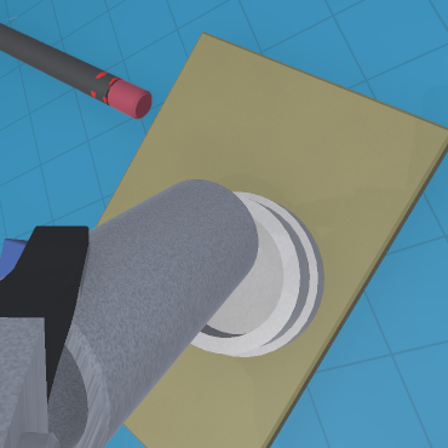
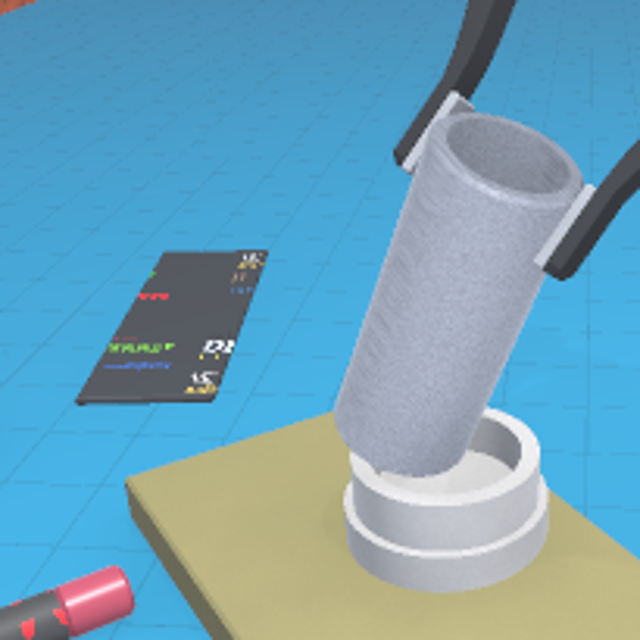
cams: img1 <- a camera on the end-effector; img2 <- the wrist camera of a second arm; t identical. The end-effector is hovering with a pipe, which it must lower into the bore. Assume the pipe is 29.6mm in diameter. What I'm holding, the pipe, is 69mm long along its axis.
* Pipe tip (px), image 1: x=201, y=234
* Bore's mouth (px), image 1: x=219, y=270
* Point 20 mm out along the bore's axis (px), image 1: x=188, y=270
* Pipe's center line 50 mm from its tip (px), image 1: x=93, y=322
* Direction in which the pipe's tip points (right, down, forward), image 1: [0.52, -0.17, 0.84]
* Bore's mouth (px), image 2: x=445, y=450
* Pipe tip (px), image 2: x=402, y=425
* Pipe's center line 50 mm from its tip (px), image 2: x=475, y=239
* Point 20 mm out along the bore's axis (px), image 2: x=443, y=369
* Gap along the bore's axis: 5.7 mm
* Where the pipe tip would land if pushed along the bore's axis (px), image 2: x=403, y=447
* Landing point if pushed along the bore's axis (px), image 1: x=209, y=236
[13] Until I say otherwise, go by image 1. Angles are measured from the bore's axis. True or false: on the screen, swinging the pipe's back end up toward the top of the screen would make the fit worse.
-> False
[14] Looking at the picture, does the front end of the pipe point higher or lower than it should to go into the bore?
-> higher
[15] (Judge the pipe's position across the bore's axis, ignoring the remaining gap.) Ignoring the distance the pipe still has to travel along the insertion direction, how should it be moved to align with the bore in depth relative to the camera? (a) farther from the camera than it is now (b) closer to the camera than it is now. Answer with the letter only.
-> b
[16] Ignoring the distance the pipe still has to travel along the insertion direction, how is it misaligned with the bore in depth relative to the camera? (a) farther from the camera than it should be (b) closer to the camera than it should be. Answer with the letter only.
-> a
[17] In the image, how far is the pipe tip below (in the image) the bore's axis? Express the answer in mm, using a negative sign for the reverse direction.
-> -8.7
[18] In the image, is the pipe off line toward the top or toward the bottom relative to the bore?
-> Toward the top
